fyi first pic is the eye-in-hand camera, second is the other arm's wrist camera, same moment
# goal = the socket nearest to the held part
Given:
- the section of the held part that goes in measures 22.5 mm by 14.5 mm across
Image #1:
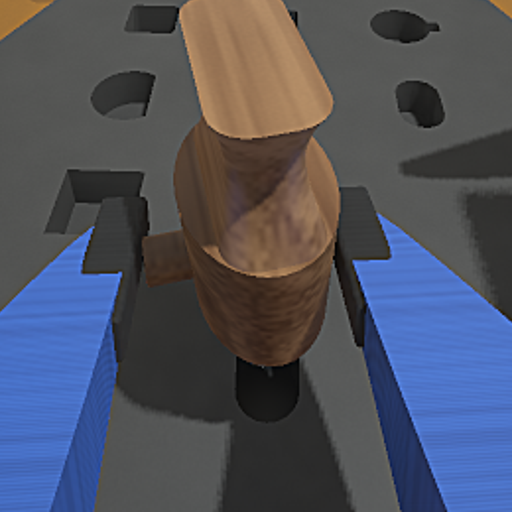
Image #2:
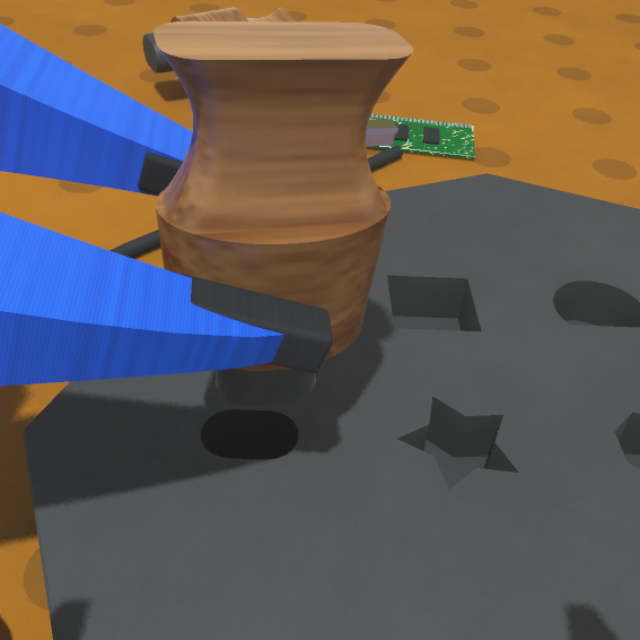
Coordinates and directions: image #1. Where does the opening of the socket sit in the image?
(267, 371)
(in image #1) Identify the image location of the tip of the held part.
(261, 321)
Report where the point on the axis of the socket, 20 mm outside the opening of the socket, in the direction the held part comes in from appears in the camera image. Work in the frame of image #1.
(269, 324)
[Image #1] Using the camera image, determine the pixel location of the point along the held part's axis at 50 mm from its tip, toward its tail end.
(253, 160)
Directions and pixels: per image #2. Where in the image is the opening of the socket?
(249, 433)
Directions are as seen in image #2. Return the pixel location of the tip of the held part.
(266, 382)
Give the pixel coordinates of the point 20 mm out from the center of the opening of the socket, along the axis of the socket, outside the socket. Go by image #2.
(249, 372)
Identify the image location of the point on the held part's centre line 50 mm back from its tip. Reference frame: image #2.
(277, 177)
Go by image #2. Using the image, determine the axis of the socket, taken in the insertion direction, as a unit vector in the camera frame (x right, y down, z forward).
[-0.05, 0.75, 0.66]
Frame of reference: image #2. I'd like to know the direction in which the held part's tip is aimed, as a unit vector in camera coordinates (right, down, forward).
[-0.08, 0.78, 0.62]
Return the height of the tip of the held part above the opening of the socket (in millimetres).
15.3 mm
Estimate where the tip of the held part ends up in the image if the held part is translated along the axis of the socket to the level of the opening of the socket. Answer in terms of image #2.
(265, 428)
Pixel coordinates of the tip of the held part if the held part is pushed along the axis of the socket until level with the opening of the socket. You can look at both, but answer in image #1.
(260, 356)
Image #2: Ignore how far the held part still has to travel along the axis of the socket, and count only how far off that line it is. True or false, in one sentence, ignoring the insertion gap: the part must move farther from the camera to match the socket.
False, it must not move farther from the camera.
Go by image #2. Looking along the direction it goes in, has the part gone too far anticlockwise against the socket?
Yes
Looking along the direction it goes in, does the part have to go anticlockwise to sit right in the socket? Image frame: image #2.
No
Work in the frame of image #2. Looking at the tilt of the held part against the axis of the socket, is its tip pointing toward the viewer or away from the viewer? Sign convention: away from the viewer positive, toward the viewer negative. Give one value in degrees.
-2.4
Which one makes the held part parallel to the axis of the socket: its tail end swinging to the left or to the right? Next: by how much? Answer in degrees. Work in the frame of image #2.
Left, 2.0°
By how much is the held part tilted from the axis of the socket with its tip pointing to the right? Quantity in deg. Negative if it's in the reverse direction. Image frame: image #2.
-2.0
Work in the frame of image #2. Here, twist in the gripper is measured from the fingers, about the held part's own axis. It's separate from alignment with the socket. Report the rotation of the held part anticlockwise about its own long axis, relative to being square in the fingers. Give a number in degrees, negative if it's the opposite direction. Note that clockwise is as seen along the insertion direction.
9.7
